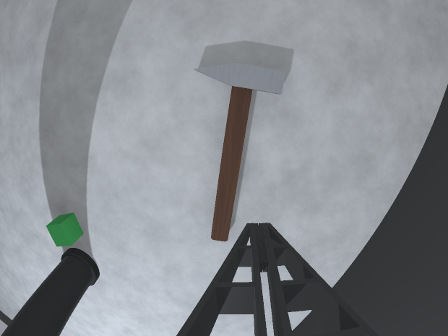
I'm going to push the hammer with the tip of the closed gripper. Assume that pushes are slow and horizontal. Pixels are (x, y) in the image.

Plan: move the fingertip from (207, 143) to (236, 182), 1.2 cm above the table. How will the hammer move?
It slides, and turns counterclockwise by about 15° (seen from above).
